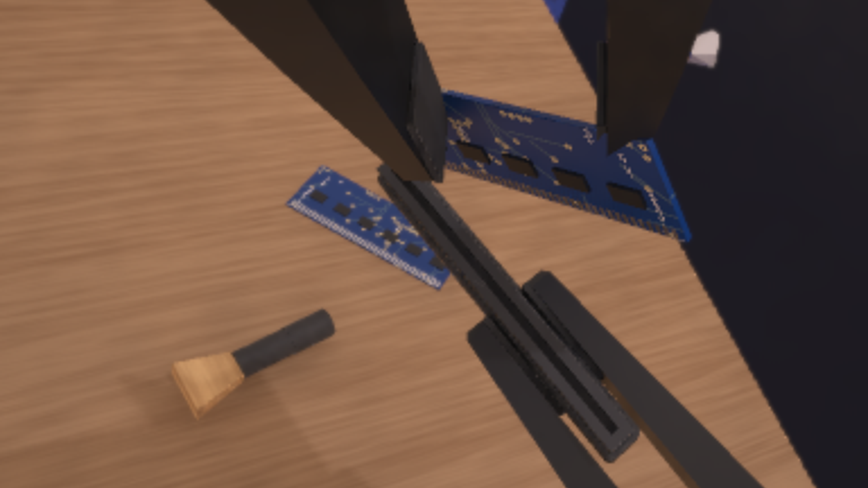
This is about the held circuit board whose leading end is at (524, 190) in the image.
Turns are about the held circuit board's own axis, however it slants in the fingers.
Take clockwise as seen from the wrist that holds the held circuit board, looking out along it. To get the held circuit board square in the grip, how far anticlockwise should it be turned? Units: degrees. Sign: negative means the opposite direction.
31
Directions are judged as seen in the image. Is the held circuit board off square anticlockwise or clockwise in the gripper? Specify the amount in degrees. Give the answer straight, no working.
clockwise, 31 degrees
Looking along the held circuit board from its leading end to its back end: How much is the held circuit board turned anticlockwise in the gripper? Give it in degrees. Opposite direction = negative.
31
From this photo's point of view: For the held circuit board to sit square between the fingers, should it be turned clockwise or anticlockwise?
anticlockwise
